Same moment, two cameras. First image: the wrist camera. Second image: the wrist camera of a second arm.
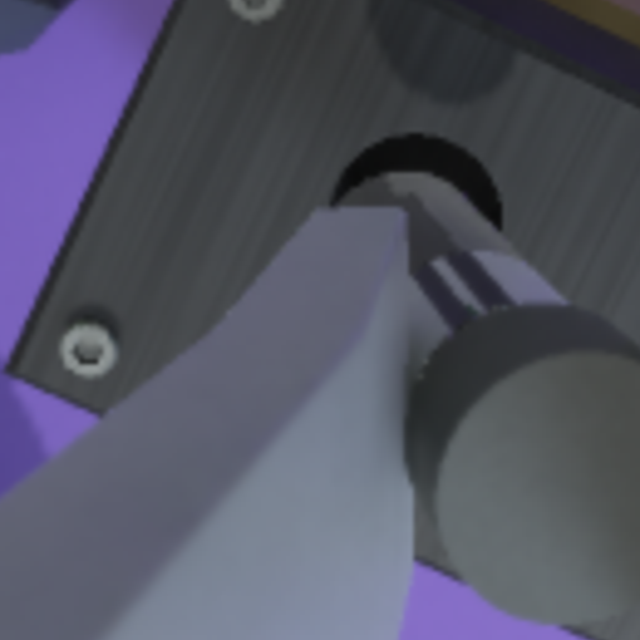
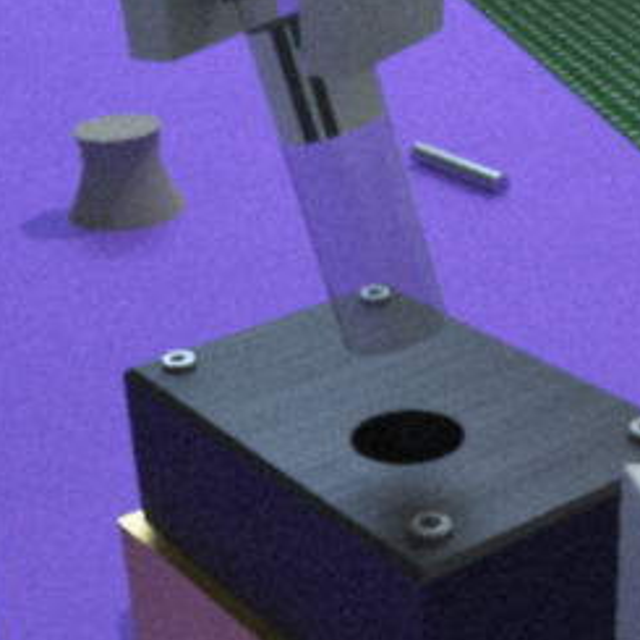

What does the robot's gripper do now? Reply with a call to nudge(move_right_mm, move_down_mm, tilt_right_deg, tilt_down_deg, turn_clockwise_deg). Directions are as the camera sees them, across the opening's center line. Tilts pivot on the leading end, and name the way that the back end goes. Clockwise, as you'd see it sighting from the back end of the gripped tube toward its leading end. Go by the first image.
nudge(0.0, 0.9, -16, 0, 0)
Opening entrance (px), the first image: (416,218)
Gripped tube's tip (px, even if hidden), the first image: (400,250)
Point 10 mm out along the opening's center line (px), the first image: (404,252)
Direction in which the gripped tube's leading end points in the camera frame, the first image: [-0.28, -0.18, 0.94]
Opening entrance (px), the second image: (407,436)
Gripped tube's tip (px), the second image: (398,335)
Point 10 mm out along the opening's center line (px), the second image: (403,357)
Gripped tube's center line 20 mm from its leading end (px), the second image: (344,164)
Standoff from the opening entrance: 13 mm
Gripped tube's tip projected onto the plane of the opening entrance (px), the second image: (403,439)
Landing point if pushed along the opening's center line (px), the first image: (416,207)
